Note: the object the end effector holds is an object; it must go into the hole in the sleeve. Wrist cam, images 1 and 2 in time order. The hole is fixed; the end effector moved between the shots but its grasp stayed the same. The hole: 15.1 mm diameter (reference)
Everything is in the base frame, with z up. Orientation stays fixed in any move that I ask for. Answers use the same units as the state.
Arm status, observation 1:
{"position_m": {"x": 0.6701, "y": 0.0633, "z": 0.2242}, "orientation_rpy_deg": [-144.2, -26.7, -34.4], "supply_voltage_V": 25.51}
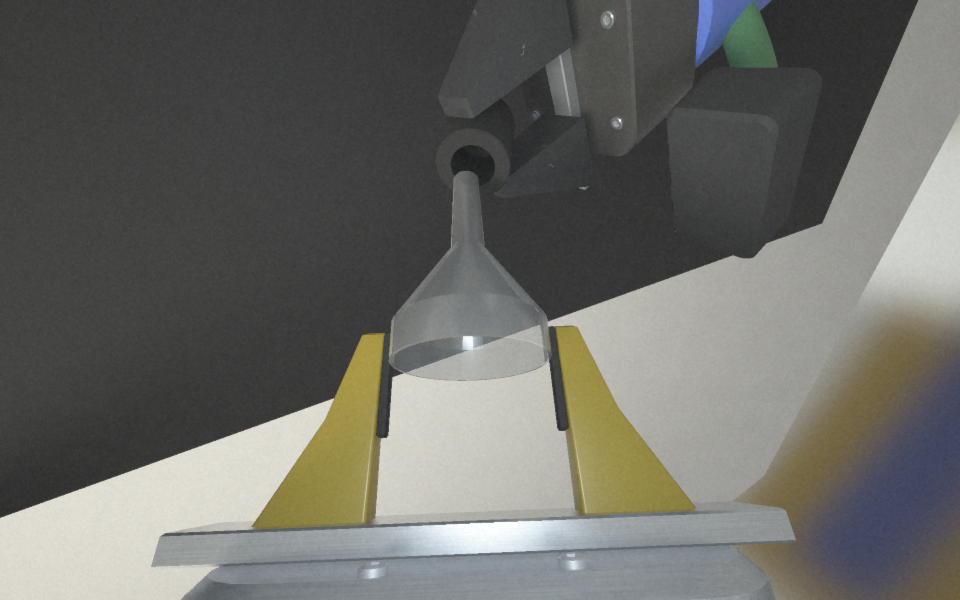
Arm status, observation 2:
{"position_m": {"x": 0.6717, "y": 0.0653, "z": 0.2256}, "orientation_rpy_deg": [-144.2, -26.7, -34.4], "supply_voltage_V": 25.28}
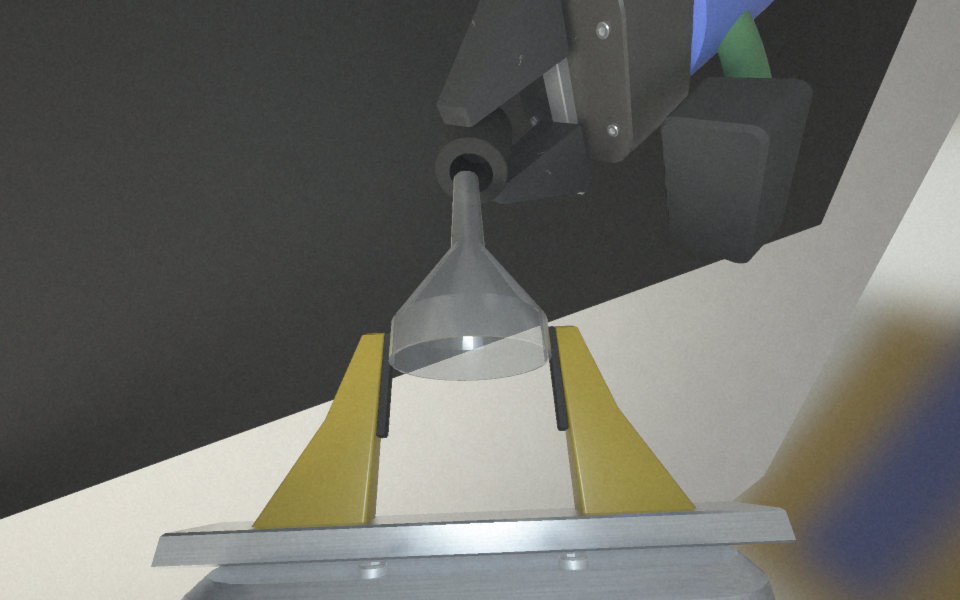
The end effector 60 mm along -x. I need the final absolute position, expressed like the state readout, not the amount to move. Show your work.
Now at {"x": 0.6717, "y": 0.0653, "z": 0.2256}
Move by {"x": -0.0600, "y": 0.0000, "z": 0.0000}
x: 0.6717 - 0.0600 = 0.6117
y: 0.0653 + 0.0000 = 0.0653
z: 0.2256 + 0.0000 = 0.2256
Answer: {"x": 0.6117, "y": 0.0653, "z": 0.2256}
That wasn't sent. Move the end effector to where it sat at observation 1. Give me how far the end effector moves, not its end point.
{"x": -0.0016, "y": -0.0020, "z": -0.0014}
